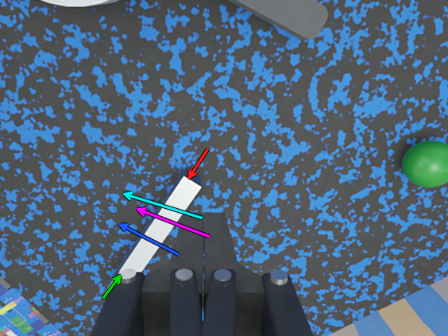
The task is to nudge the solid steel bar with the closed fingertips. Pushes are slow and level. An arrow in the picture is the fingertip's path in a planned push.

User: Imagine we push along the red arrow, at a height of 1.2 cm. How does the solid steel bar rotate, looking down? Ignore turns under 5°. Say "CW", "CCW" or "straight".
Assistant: straight
